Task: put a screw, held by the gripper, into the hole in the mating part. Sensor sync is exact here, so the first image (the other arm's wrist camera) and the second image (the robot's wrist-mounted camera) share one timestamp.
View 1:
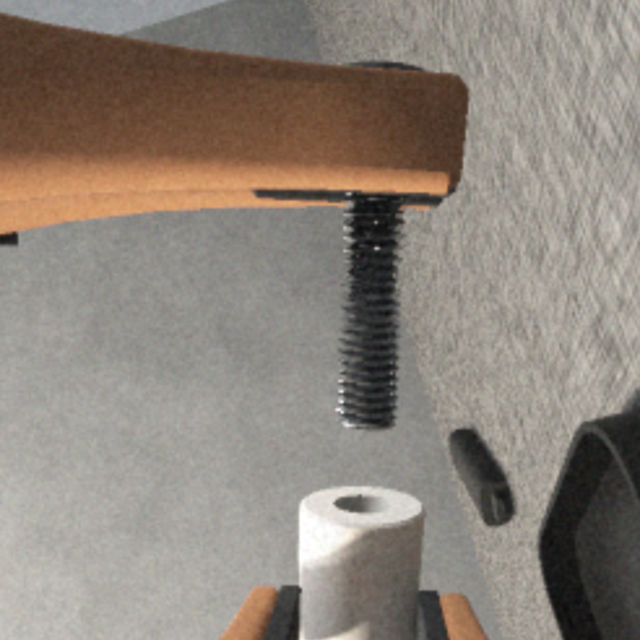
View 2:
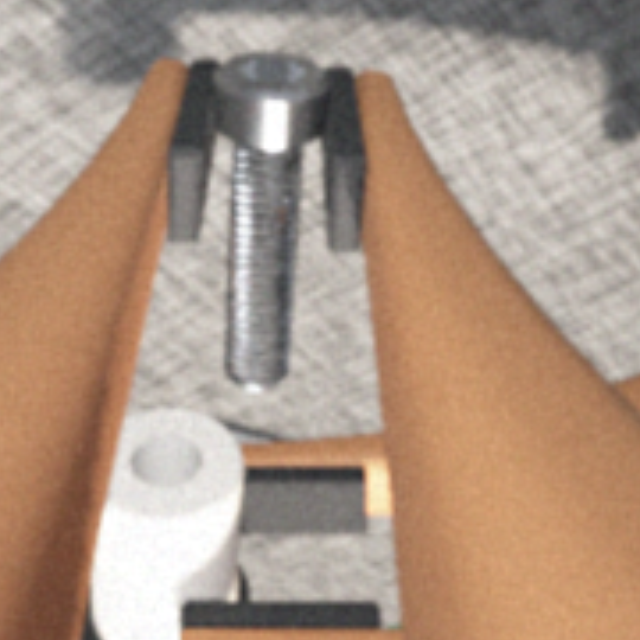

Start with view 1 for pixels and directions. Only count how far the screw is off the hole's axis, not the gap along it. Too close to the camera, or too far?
Too close.
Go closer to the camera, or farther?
Farther.
